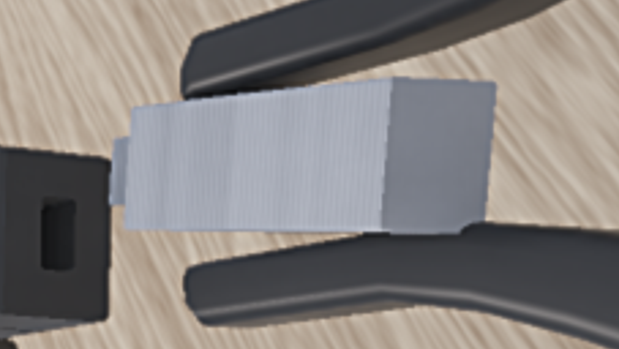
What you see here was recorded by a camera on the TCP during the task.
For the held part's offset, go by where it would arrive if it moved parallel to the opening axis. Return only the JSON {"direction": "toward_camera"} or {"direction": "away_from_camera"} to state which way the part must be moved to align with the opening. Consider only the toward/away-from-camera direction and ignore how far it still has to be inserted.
{"direction": "toward_camera"}
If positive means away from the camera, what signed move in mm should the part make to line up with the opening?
-3.1 mm
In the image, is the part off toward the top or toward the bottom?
Top
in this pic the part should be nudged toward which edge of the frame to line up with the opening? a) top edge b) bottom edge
b
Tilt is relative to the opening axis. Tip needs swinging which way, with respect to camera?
Toward the camera.
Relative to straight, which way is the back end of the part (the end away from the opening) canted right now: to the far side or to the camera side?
Camera side
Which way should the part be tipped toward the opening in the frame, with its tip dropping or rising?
dropping
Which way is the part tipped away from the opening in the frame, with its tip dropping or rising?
rising
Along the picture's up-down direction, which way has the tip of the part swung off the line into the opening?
Upward
